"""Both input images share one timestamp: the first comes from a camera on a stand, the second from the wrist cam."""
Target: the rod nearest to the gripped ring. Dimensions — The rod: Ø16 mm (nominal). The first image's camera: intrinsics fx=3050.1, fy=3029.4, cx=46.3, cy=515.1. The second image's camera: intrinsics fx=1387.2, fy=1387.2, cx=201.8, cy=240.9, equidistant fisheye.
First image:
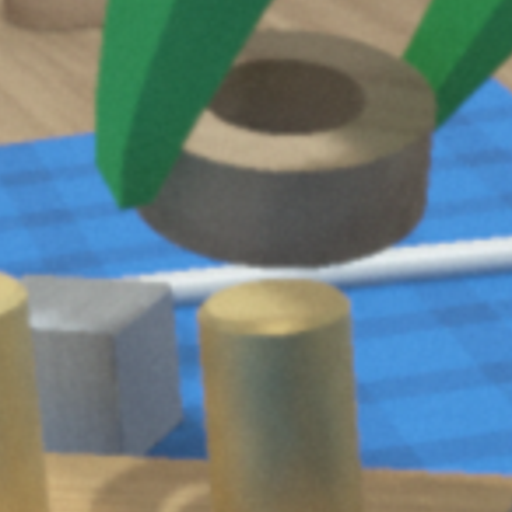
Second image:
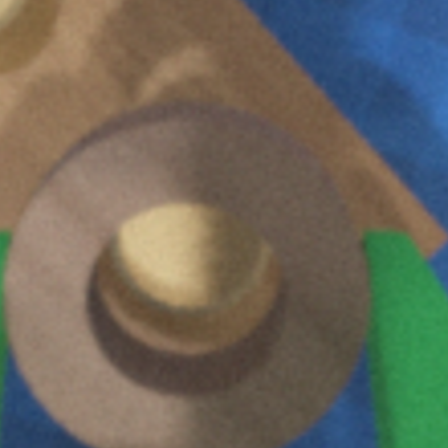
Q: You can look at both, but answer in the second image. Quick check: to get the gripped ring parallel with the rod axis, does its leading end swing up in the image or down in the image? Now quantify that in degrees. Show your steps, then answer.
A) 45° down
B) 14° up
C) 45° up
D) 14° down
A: Leading end at [188, 266]
10 mm back along its center line: [186, 298]
If it were straight, that would be at [188, 269]
The difference has a component of 29.7 px down in the image
At about 12.2 px/mm, that's 29.7 / 12.2 = 2.4 mm
Its rear end leans asin(2.4 / 10) = 14° that way, so its leading end points up in the image
Answer: D
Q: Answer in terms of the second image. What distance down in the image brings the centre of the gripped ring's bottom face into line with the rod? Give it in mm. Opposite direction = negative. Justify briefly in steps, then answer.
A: Leading end at [188, 266], rod at [191, 235]
Gap along the axis ≈ 12.0 mm
Pushed straight on, it lands at [188, 263]
Its miss has a component of 28.5 px down in the image
Scale that way ≈ 10.25 px/mm
Offset = 28.5 / 10.25 = 2.8 mm
Answer: -2.8
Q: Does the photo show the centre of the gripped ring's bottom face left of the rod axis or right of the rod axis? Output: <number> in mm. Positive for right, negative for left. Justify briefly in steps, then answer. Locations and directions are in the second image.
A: Leading end at [188, 266], rod at [191, 235]
Gap along the axis ≈ 12.0 mm
Pushed straight on, it lands at [188, 263]
Its miss has a component of 2.4 px left
Scale that way ≈ 10.25 px/mm
Offset = 2.4 / 10.25 = 0.2 mm
Answer: -0.2
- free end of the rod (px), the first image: [272, 299]
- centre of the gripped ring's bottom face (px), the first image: [277, 195]
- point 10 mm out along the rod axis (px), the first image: [266, 207]
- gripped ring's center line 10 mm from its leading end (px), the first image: [283, 108]
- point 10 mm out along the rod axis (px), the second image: [191, 235]
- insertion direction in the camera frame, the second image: [-0.01, 0.00, 1.00]
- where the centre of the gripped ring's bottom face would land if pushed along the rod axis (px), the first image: [285, 306]
